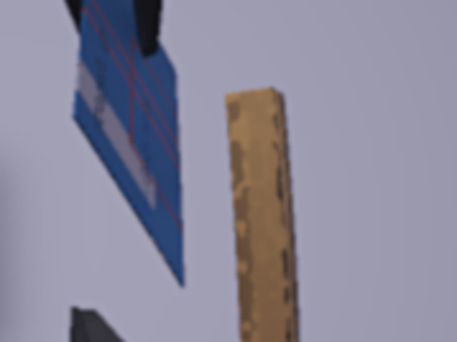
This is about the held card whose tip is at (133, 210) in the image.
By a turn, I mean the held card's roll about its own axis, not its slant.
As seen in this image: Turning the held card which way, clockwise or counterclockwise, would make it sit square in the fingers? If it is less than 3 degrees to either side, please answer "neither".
Clockwise
